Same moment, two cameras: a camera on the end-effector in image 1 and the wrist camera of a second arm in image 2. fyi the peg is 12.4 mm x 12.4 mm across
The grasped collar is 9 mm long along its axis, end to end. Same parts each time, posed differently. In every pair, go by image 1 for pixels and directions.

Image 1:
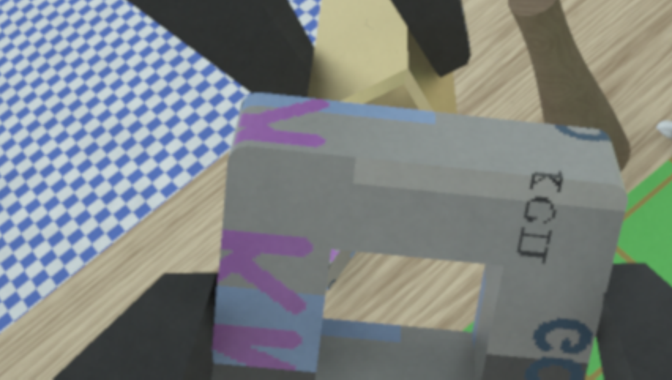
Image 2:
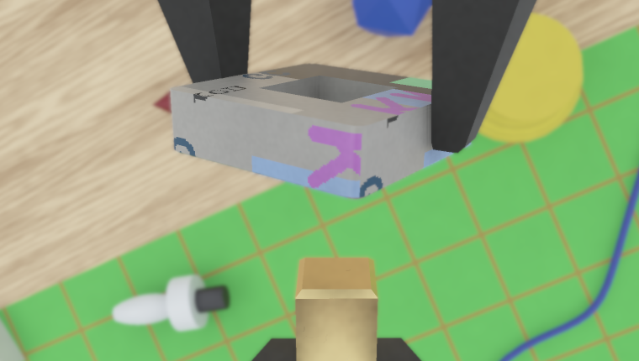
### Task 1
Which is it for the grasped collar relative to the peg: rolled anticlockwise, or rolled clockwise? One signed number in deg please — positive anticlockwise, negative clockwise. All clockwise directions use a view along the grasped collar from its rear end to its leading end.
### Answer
-35.5
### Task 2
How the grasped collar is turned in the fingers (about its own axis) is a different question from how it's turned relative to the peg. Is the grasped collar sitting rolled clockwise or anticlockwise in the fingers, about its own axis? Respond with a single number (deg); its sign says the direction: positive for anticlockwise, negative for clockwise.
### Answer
-8.1
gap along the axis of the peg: 19.9 mm

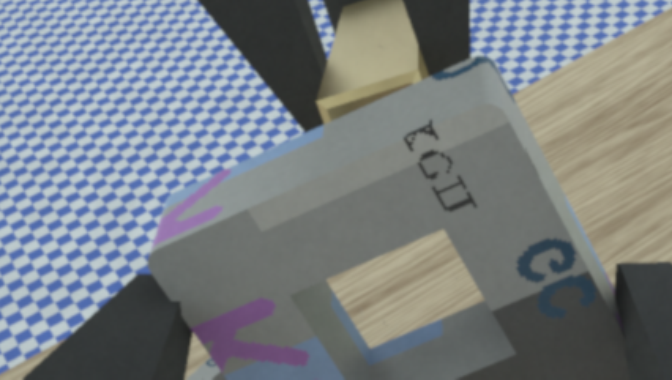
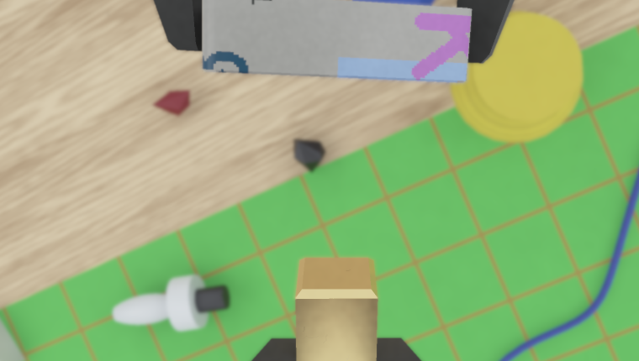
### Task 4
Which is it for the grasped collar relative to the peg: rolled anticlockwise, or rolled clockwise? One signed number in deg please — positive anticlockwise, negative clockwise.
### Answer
8.4
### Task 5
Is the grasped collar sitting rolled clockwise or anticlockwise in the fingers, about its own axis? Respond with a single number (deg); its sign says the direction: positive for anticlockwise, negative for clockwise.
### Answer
25.9
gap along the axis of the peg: 30.6 mm

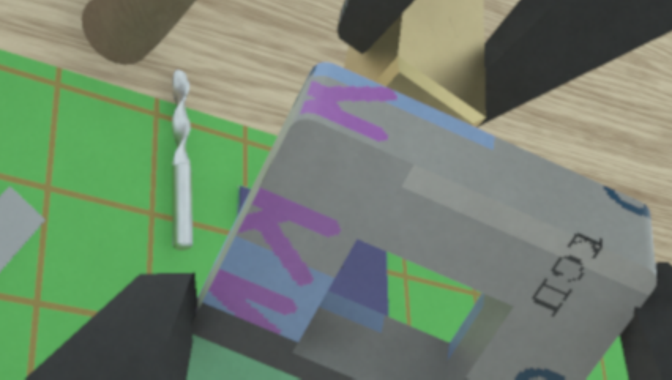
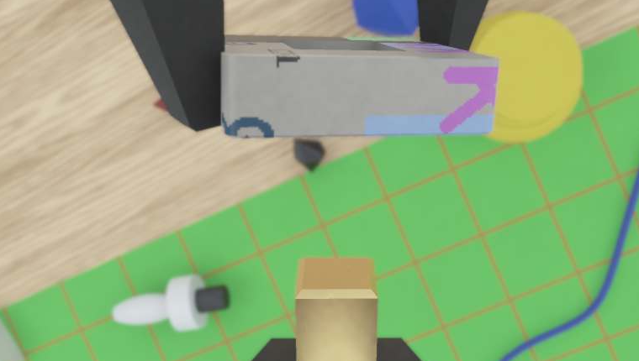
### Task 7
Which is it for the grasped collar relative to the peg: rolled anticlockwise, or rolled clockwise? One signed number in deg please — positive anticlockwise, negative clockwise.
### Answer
12.9
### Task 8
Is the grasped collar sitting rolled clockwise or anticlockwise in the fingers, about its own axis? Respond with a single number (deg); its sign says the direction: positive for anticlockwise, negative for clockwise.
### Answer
-25.2
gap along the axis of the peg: 26.7 mm

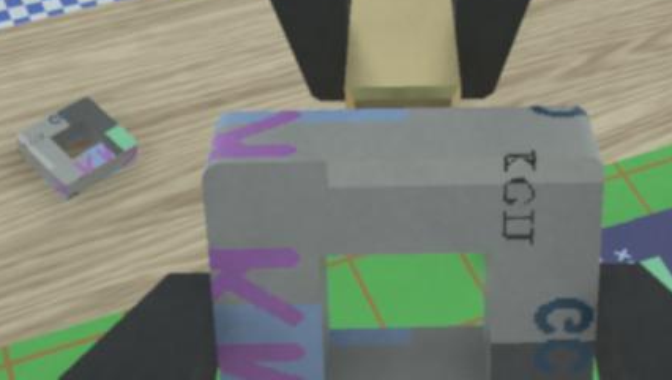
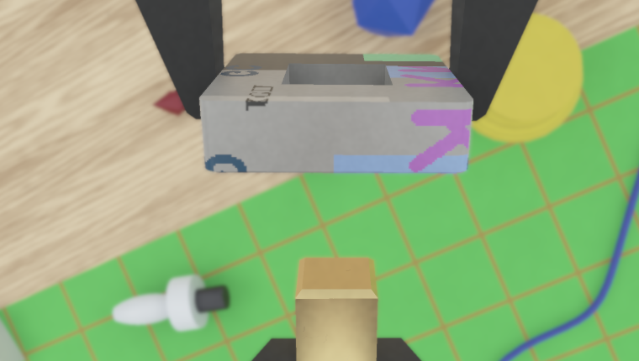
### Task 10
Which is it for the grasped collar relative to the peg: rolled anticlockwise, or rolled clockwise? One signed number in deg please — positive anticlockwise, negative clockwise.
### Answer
0.0
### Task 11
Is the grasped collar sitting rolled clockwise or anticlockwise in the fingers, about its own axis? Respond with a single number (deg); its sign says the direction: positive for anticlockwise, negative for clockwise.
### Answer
0.0
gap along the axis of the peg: 22.4 mm

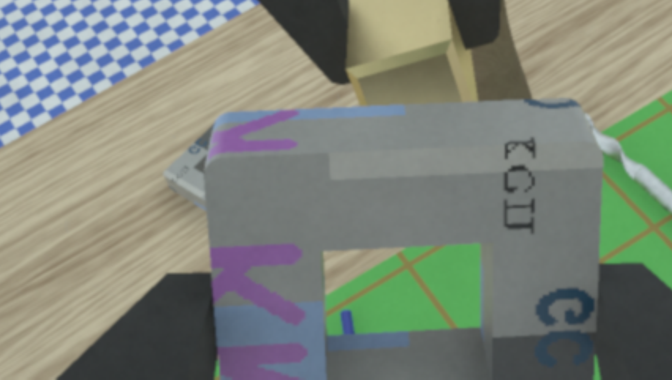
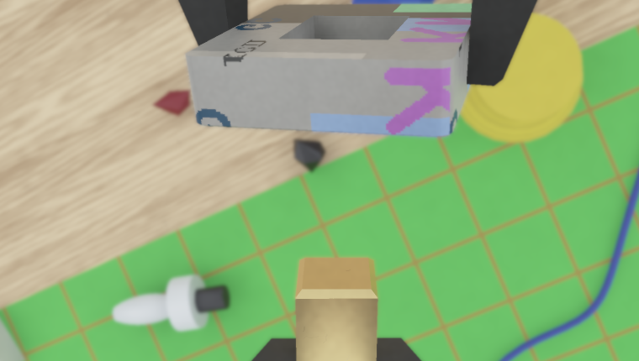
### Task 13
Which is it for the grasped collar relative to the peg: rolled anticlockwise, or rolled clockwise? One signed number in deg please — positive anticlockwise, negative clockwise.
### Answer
-16.5
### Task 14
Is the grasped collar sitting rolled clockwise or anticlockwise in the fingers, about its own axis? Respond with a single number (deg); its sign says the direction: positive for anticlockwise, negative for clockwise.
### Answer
0.1
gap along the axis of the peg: 29.0 mm
